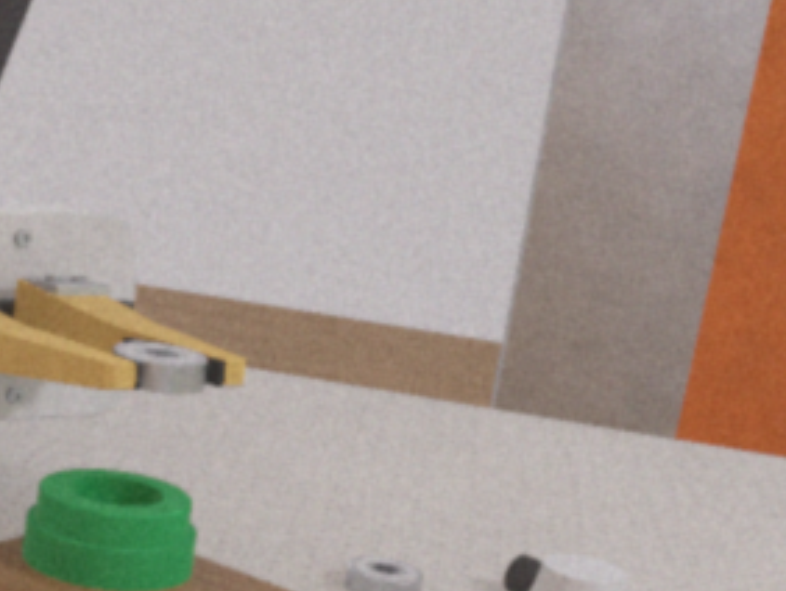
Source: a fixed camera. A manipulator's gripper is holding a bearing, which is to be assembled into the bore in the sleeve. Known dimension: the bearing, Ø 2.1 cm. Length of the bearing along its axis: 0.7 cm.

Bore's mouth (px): (116, 491)
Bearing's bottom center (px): (157, 382)
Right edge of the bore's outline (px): (163, 497)
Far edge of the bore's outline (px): (118, 477)
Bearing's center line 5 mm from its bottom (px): (160, 360)
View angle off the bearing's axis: 77°
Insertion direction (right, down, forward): [-0.13, 0.95, 0.27]
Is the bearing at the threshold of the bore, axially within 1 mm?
No
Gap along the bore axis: 27 mm
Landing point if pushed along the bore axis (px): (141, 500)
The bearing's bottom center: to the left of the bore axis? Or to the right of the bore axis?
Right
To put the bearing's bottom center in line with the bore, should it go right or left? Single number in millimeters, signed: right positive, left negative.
-6
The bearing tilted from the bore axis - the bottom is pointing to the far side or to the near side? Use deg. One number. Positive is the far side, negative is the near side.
0
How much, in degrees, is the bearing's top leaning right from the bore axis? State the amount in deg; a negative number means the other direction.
0
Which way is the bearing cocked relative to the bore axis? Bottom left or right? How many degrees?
0°
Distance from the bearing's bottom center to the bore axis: 7 mm
